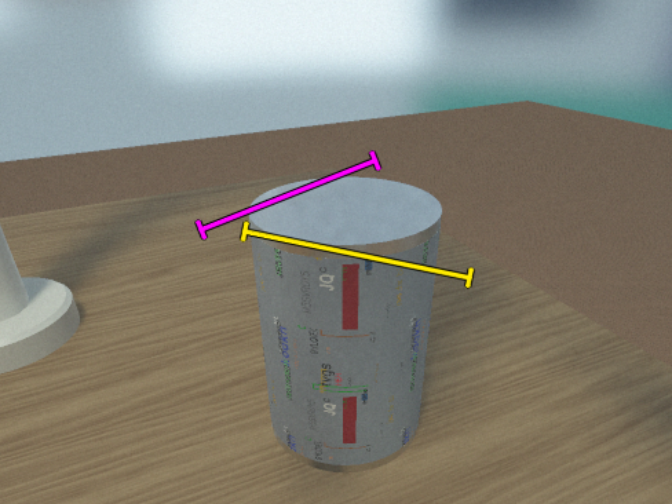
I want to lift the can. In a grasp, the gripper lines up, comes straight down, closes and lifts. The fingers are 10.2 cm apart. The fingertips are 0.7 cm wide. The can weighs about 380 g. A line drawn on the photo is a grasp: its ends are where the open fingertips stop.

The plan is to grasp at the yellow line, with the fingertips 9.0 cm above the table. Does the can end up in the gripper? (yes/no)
yes
